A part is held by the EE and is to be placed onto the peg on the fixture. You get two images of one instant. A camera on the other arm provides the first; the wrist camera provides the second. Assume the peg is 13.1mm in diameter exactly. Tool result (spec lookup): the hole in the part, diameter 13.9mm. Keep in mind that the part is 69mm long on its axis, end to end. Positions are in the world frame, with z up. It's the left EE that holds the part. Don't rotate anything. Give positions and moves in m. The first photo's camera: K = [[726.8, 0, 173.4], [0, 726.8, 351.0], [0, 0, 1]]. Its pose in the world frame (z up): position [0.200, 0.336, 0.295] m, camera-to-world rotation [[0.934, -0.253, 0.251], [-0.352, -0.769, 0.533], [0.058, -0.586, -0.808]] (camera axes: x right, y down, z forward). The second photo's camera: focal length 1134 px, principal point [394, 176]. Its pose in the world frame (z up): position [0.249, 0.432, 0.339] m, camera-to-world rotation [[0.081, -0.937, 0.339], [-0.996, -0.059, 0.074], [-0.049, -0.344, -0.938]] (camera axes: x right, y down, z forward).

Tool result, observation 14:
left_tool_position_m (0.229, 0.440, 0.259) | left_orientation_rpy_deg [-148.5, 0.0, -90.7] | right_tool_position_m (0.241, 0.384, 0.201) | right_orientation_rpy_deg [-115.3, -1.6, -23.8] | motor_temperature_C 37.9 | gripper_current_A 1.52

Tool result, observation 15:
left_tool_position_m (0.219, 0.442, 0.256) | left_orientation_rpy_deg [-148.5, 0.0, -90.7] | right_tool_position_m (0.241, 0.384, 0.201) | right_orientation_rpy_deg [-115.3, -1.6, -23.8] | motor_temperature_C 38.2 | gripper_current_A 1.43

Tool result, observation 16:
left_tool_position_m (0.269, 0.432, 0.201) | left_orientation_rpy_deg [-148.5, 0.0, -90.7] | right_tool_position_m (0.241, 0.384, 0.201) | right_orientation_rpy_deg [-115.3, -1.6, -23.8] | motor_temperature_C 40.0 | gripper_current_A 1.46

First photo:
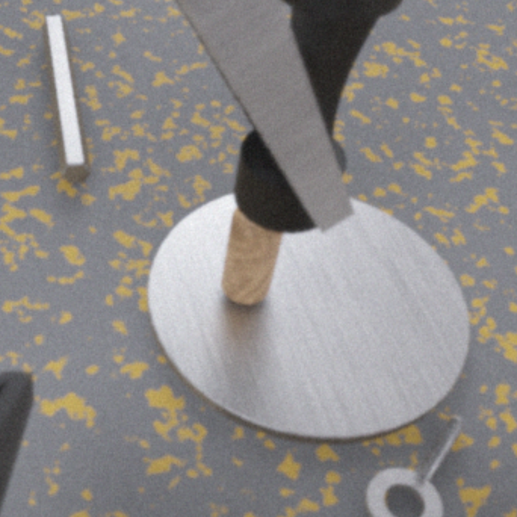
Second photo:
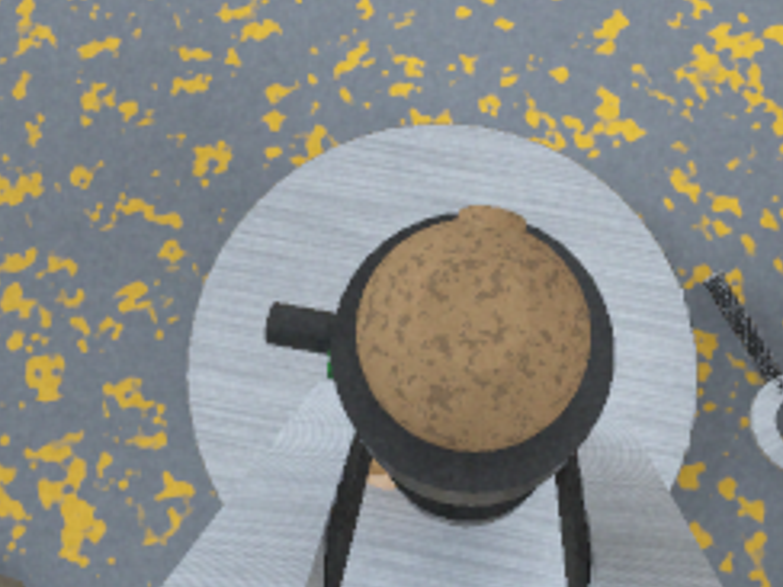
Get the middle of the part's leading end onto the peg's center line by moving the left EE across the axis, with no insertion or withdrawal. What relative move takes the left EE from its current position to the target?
(0.003, 0.012, 0.000)
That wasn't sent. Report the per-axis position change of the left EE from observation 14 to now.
(0.040, -0.008, -0.058)
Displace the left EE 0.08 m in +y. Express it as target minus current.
(0.000, 0.080, 0.000)
